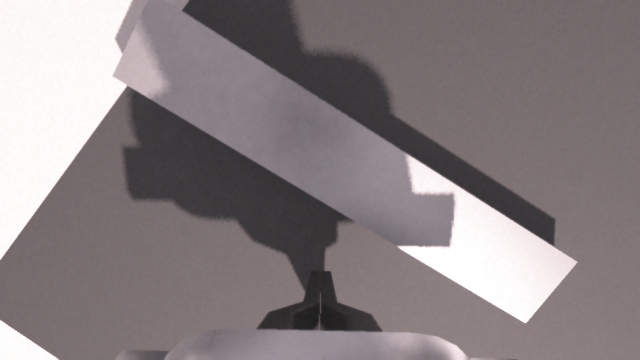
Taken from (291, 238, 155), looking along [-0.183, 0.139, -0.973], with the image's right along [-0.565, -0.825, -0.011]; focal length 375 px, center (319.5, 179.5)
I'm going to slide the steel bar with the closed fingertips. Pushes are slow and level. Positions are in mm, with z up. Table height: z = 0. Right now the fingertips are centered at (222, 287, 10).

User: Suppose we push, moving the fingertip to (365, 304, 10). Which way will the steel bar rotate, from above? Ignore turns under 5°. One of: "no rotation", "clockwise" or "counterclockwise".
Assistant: no rotation

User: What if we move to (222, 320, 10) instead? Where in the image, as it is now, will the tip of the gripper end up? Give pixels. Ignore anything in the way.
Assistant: (258, 334)
